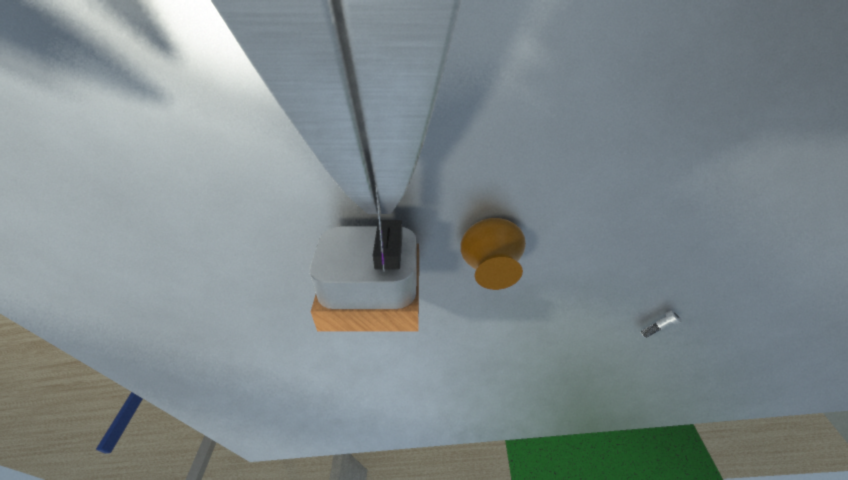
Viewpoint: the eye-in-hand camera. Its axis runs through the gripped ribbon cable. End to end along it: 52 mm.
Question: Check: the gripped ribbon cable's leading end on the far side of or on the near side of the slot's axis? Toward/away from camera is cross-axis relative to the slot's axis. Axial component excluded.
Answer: near side
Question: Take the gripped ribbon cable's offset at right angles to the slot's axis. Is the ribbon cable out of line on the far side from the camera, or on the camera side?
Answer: On the camera side, 16 mm.
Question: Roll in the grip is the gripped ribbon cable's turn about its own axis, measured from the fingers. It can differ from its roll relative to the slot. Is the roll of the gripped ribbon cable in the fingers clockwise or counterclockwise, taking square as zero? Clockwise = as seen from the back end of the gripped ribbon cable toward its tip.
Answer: counterclockwise
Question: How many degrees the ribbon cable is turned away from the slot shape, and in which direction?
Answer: 8° counterclockwise
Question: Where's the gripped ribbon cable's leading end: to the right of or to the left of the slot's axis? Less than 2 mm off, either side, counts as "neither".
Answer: left
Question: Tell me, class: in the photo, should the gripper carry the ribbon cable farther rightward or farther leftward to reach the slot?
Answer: It should carry it farther rightward.
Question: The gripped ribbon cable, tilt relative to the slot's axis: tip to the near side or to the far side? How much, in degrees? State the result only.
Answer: 0 deg
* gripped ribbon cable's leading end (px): [383, 259]
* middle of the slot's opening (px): [388, 237]
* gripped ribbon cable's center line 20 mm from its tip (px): [379, 222]
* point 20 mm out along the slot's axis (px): [384, 202]
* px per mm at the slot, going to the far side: 1.4
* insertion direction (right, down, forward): [0.00, 0.75, 0.66]
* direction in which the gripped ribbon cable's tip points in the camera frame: [-0.01, 0.75, 0.66]
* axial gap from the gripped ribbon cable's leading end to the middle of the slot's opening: 2 mm
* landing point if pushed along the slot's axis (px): [383, 262]
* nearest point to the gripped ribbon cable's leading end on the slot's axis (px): [387, 233]
